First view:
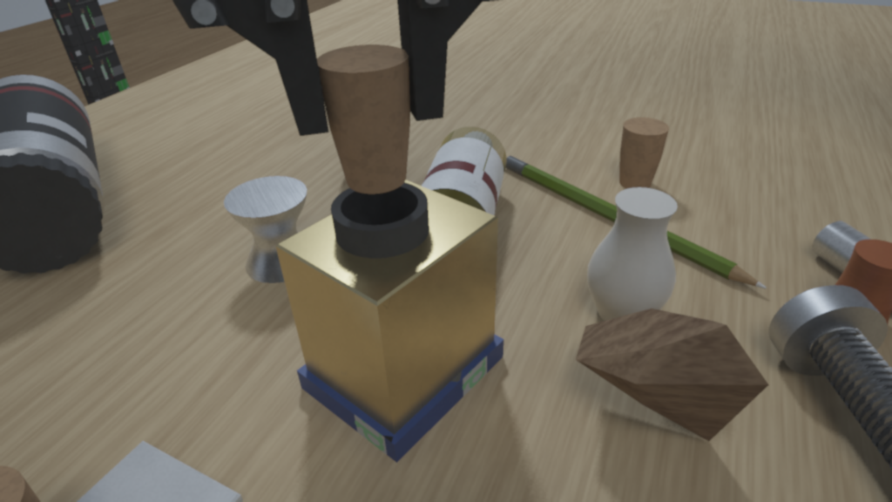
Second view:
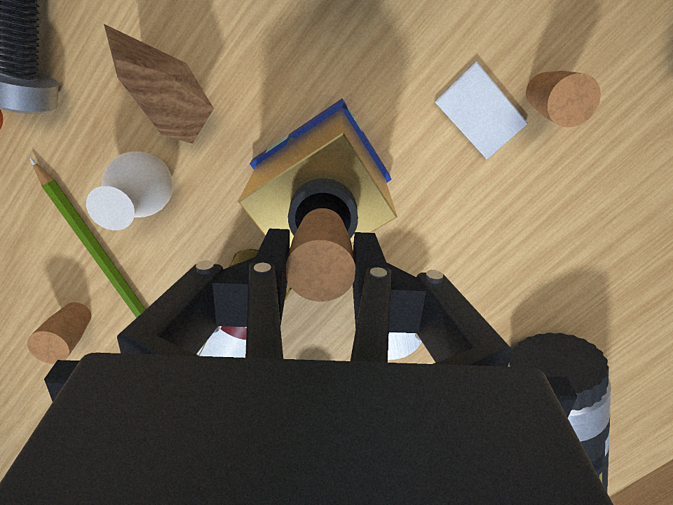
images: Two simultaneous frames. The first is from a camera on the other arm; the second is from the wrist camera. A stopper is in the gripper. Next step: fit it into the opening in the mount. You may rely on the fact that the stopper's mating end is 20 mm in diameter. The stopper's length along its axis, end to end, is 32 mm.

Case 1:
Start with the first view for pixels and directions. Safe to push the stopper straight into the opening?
Yes. It's lined up and straight, so push it straight in.
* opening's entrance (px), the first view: [379, 203]
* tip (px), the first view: [376, 178]
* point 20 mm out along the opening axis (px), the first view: [371, 135]
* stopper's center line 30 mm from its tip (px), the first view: [363, 64]
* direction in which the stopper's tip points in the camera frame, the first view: [0.03, 0.81, 0.58]
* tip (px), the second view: [322, 228]
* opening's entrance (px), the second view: [323, 219]
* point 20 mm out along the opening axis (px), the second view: [321, 242]
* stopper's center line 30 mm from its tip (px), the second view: [320, 269]
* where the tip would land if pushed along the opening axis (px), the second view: [322, 220]
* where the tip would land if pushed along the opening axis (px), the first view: [379, 202]
